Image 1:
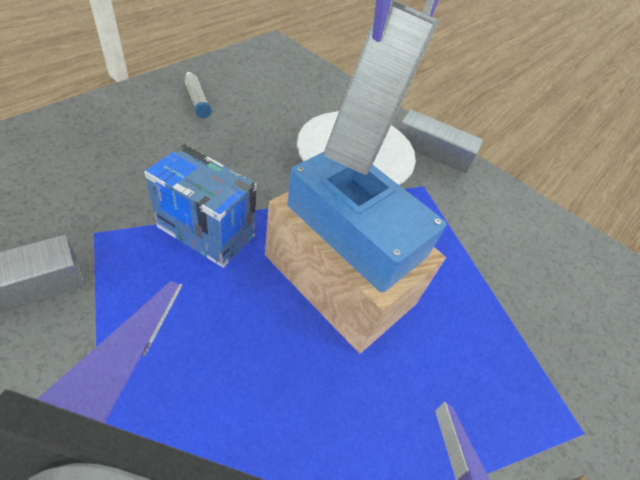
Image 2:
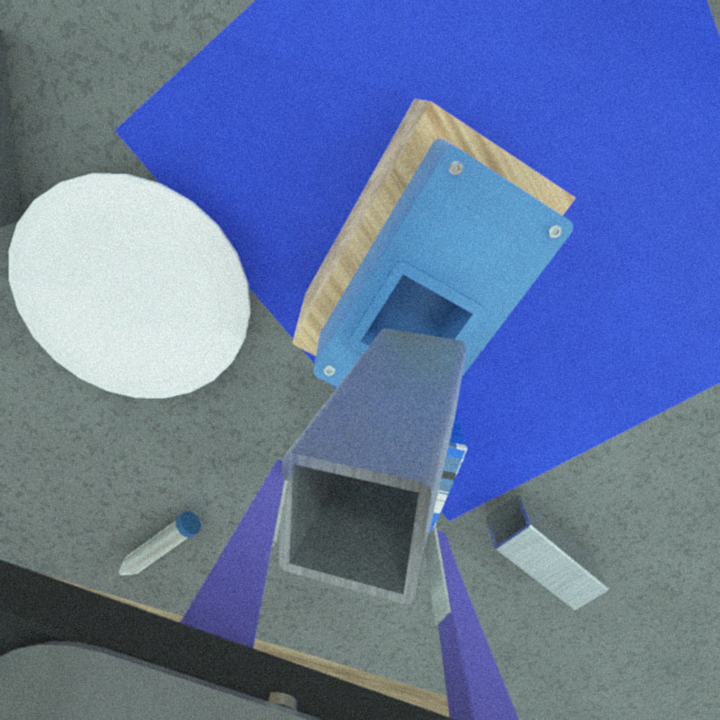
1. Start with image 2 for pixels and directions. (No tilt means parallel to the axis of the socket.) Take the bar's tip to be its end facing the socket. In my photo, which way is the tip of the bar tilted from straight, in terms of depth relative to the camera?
Away from the camera

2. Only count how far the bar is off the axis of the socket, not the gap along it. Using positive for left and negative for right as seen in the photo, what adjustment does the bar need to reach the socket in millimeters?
-2.9 mm

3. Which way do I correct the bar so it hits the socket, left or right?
right

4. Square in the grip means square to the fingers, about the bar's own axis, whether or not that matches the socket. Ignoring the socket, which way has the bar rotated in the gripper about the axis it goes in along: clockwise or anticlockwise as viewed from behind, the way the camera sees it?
anticlockwise

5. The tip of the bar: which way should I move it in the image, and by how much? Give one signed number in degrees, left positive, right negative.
12.9°

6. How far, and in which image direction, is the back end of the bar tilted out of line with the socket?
12.9° to the left

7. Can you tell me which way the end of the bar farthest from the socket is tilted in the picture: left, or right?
Left

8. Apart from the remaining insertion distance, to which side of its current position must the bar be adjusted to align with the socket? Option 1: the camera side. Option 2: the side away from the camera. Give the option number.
1

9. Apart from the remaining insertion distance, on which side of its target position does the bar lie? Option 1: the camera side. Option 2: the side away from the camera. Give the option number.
2

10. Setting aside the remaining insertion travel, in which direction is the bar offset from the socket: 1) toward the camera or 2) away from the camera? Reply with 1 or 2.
2

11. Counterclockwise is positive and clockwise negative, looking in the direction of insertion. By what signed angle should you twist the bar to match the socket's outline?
-25.8°
